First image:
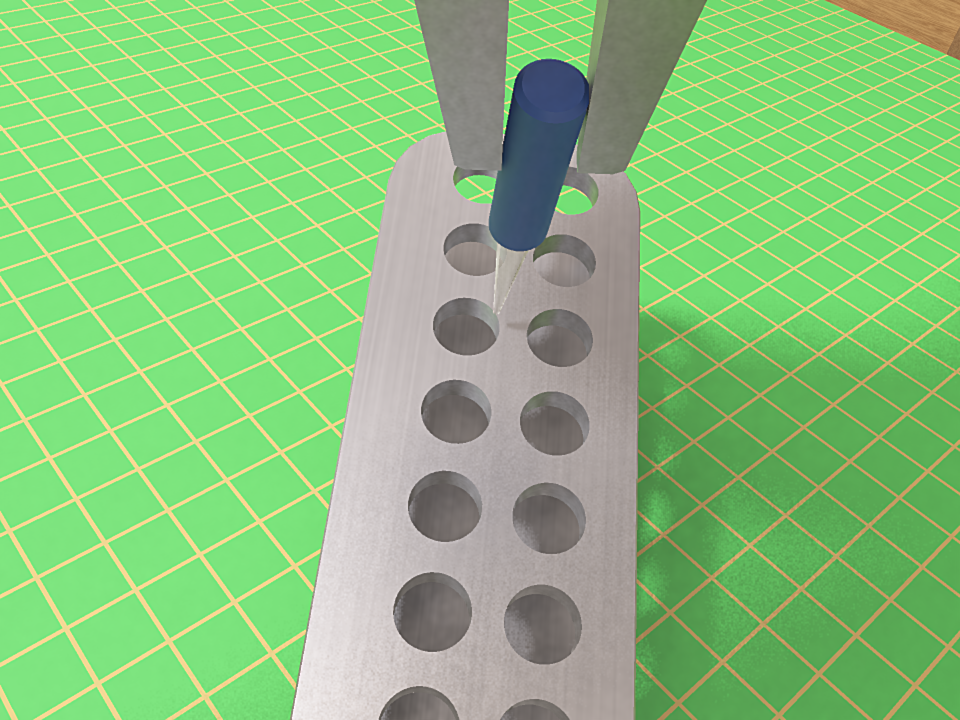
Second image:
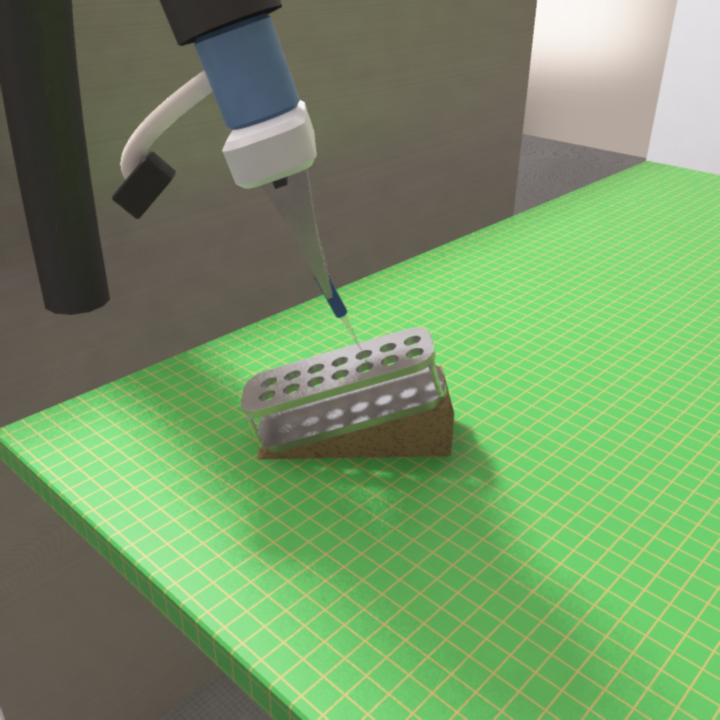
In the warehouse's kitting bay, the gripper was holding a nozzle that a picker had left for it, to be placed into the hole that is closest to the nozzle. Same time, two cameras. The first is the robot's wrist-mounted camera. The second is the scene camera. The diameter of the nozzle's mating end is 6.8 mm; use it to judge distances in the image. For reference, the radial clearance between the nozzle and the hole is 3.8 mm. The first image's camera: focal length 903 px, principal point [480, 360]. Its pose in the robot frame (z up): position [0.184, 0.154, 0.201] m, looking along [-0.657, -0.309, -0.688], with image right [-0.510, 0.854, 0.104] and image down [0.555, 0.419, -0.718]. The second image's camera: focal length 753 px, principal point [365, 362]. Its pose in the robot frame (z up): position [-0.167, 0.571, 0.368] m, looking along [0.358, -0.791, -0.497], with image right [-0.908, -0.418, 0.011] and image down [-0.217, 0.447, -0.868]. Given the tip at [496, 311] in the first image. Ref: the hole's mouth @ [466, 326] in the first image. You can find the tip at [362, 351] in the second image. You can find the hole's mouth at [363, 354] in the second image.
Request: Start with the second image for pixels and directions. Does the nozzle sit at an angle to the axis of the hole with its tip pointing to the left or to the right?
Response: Right

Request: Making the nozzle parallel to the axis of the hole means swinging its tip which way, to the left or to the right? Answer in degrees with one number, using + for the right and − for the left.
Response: -7.8

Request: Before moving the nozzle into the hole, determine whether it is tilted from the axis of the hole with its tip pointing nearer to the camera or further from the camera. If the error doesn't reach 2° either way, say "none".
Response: none

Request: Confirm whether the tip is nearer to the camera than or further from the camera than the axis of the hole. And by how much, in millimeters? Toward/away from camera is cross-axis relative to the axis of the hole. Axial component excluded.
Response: 5.9 mm nearer

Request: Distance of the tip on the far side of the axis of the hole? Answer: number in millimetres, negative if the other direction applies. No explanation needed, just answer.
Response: -5.9

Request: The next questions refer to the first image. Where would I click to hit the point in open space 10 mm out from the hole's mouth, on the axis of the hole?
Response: [469, 301]

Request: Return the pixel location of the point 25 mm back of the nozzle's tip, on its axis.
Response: [510, 257]

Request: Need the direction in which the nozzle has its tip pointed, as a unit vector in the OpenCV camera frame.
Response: [-0.08, 0.35, 0.93]

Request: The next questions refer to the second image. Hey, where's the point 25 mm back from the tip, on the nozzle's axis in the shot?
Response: [348, 326]

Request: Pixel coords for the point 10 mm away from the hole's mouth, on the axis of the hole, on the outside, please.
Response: [360, 344]

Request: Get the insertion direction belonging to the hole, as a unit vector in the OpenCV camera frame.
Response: [0.30, 0.82, 0.49]

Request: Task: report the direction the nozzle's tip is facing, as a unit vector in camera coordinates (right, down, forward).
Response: [0.42, 0.77, 0.48]

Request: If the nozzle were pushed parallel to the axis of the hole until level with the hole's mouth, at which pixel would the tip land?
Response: [364, 358]

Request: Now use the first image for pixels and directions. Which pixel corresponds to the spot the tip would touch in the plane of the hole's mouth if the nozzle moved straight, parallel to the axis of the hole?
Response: [493, 327]
